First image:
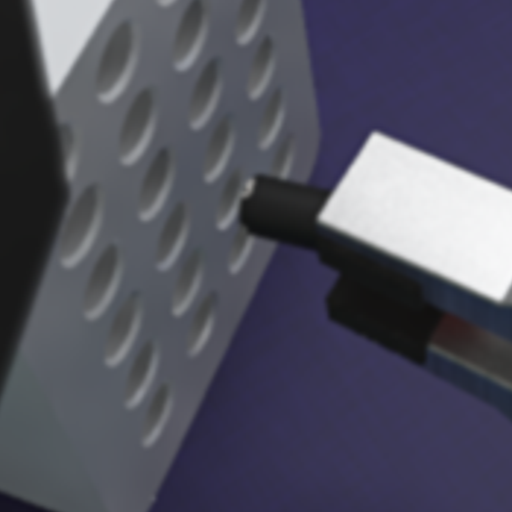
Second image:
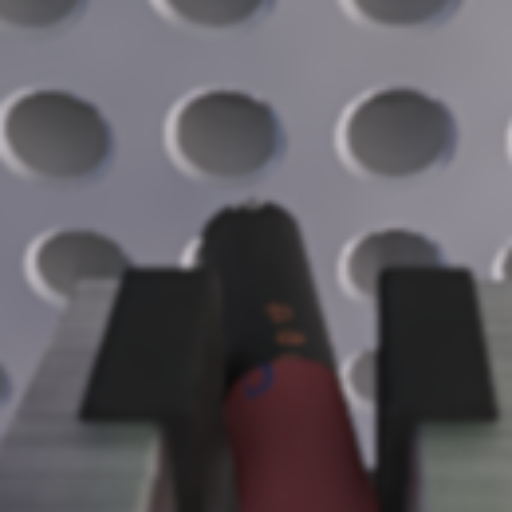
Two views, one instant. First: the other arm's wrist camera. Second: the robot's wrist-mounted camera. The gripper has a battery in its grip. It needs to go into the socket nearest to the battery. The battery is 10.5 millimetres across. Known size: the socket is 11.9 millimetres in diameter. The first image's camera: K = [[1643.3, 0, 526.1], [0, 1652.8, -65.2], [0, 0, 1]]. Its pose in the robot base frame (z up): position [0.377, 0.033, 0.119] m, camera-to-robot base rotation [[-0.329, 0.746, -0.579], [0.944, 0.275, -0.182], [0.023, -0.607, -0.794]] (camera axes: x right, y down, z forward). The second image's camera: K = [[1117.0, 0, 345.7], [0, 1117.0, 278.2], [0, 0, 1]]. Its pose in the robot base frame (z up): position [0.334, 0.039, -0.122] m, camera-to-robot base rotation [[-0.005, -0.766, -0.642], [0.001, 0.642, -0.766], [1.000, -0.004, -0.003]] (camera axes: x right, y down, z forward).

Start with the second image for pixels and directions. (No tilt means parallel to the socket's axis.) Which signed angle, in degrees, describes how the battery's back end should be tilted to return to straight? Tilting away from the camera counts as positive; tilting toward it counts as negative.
+2°
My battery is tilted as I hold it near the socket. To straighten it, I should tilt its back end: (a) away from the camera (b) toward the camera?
a
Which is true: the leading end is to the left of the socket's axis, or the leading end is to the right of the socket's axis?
right
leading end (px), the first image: (252, 203)
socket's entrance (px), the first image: (158, 182)
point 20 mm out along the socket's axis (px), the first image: (263, 217)
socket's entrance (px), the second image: (225, 139)
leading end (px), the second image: (249, 240)
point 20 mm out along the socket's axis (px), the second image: (209, 249)
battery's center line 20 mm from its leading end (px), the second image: (279, 377)
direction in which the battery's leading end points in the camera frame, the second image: [-0.19, -0.62, 0.76]
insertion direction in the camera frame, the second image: [0.00, -0.64, 0.77]
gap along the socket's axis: 18.4 mm
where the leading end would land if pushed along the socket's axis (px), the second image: (260, 139)
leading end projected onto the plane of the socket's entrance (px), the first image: (154, 171)
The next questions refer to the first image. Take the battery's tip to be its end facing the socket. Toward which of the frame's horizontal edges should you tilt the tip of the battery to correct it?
Toward the top edge
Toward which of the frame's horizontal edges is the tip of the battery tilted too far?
Toward the bottom edge
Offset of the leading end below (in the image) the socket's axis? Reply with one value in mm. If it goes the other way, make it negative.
-1.6
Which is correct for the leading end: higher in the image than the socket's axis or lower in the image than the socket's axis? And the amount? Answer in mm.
higher, 1.6 mm
